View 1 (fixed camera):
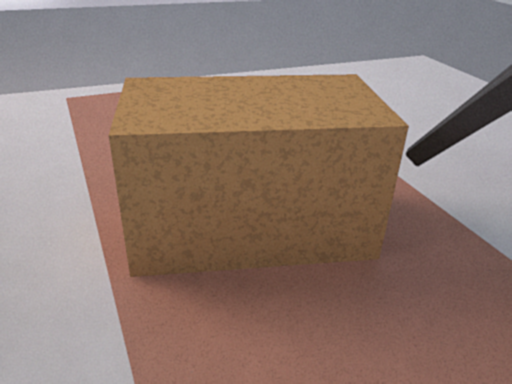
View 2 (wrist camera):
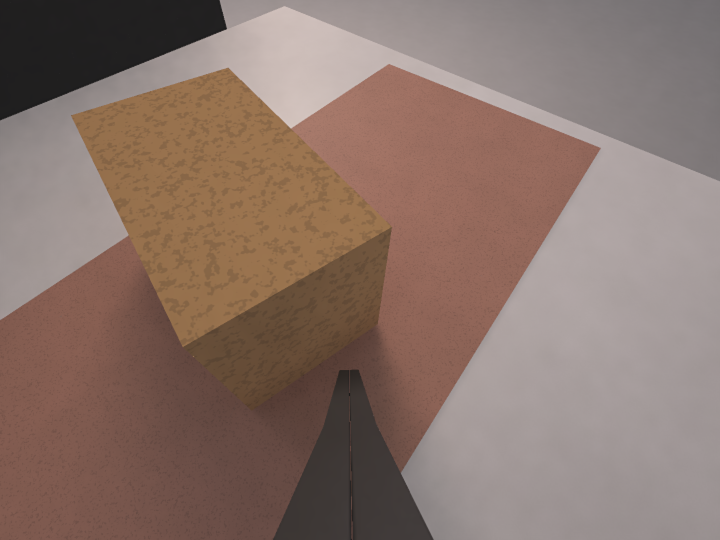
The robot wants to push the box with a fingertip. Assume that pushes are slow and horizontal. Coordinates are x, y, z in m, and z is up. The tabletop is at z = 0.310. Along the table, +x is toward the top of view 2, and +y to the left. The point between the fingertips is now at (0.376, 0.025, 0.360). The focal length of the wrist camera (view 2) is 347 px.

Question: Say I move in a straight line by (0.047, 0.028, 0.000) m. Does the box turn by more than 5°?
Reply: No.

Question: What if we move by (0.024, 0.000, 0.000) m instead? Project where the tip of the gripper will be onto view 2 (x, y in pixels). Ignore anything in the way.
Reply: (350, 332)

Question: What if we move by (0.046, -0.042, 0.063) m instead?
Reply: (464, 207)
